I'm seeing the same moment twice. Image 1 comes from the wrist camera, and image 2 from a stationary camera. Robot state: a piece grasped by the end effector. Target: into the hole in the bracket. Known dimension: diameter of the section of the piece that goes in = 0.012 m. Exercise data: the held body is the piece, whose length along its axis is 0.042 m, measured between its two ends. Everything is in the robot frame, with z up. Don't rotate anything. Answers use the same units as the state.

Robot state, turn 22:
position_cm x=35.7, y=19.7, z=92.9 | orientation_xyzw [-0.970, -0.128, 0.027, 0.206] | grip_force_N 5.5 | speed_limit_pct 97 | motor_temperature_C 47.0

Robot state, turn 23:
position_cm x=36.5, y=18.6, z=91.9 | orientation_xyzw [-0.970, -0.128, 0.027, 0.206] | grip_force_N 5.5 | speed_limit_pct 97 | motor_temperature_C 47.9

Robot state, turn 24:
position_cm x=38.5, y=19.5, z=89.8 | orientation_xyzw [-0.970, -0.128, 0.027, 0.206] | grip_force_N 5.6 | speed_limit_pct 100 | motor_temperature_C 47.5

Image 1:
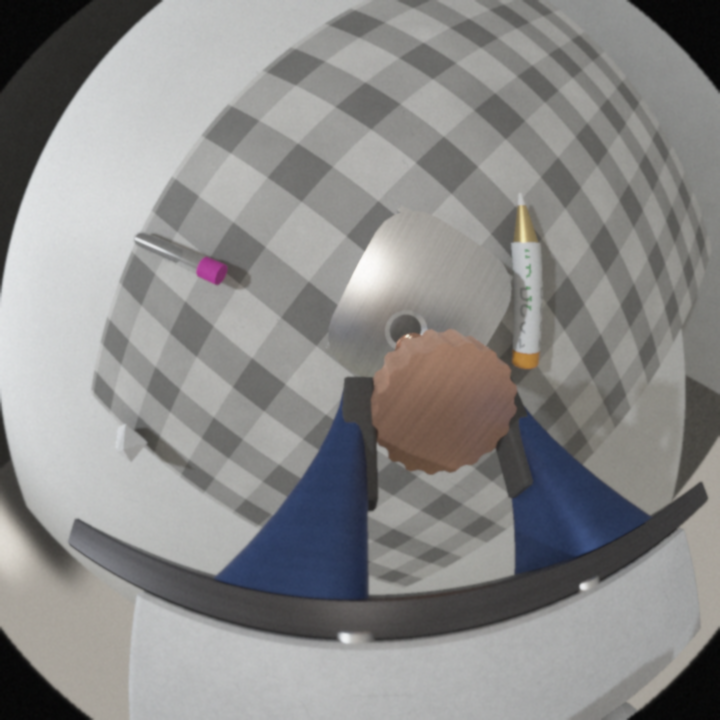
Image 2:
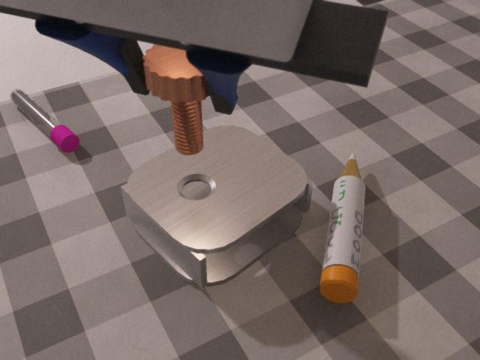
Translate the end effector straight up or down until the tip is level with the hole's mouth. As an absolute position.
x=38.5, y=19.5, z=87.5

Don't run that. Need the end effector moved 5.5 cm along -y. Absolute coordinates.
x=38.5, y=14.0, z=89.8

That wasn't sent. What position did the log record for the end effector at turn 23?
x=36.5, y=18.6, z=91.9
